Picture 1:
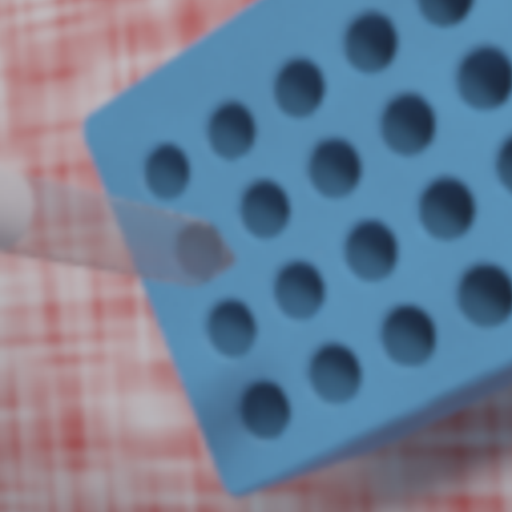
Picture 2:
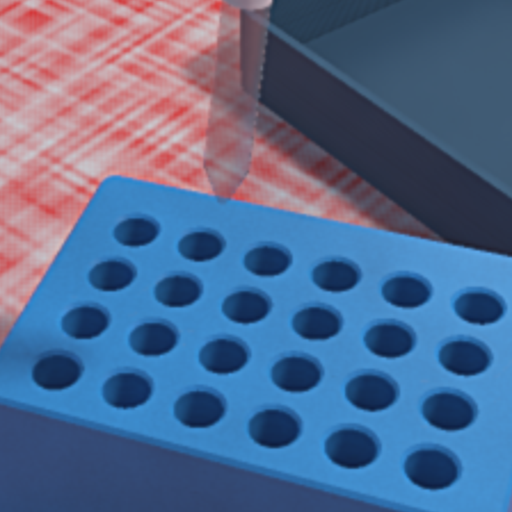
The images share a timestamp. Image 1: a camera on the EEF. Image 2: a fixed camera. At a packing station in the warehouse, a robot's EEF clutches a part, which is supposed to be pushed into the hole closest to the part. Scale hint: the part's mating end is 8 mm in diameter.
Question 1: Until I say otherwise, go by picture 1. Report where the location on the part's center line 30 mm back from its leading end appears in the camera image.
[67, 225]
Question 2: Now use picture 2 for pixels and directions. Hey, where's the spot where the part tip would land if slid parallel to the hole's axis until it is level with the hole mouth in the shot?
[224, 354]
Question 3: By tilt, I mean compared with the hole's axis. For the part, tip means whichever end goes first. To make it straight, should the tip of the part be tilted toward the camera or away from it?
The tip should be tilted 6° away from the camera.
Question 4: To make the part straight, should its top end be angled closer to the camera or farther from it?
It should be angled closer to the camera.
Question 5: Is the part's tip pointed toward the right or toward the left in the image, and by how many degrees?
Toward the left, 6°
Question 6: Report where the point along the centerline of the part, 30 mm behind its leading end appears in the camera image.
[240, 50]
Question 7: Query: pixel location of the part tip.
[222, 200]
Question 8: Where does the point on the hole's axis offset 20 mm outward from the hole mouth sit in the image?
[221, 274]
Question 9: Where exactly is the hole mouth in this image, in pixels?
[222, 353]
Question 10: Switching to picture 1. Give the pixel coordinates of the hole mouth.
[368, 252]
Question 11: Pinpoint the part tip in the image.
[229, 260]
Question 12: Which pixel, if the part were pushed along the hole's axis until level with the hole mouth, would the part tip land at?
[371, 251]
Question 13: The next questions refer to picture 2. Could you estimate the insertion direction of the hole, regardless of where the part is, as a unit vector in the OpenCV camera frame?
[0.06, 0.83, 0.56]
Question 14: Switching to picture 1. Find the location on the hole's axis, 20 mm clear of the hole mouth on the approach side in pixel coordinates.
[299, 256]
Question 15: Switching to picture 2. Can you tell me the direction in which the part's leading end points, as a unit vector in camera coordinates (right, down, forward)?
[-0.06, 0.88, 0.47]
